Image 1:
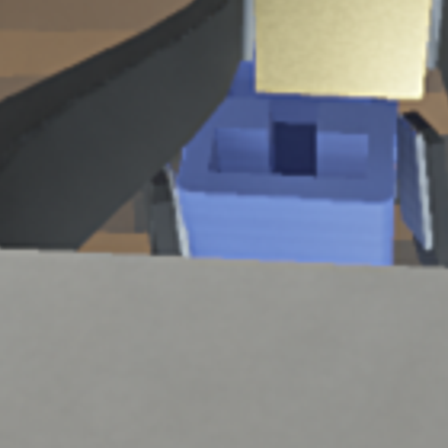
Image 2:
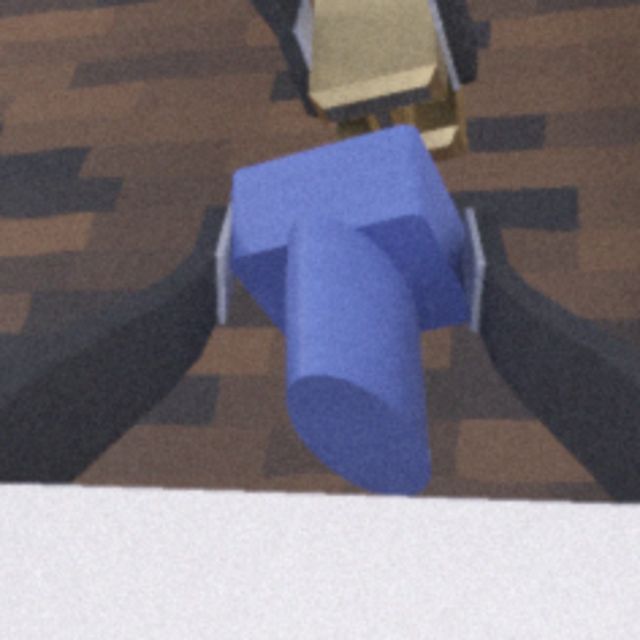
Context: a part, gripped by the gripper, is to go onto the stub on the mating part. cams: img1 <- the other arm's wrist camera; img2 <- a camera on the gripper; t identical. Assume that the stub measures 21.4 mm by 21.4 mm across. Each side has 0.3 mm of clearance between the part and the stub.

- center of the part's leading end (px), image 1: (293, 115)
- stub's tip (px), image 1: (340, 51)
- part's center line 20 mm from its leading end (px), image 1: (297, 201)
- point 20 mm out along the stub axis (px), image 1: (336, 152)
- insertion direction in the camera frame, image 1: [0.02, -0.79, -0.61]
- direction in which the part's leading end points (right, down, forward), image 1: [-0.01, -0.75, -0.66]
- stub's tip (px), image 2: (390, 134)
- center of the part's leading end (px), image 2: (353, 204)
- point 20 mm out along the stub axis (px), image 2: (390, 226)
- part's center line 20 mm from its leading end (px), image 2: (357, 309)
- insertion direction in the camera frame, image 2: [0.03, -0.78, 0.63]
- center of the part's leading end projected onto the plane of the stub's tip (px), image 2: (354, 144)
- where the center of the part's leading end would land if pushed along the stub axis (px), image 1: (294, 46)

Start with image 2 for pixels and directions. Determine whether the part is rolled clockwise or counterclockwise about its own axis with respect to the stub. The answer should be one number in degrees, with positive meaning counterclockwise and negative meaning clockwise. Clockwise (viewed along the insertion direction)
+2

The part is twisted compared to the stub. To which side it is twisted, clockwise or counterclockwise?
Counterclockwise

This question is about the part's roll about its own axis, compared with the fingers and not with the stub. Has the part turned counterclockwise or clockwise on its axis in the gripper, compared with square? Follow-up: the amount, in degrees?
21° counterclockwise

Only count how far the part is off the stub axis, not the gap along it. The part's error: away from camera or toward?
Away from the camera.

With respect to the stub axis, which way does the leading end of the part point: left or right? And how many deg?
3° left

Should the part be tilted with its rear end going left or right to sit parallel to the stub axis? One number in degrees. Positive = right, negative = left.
-3

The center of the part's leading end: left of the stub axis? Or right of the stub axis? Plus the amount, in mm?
6 mm left

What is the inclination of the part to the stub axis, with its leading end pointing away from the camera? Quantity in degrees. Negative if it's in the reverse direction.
-3
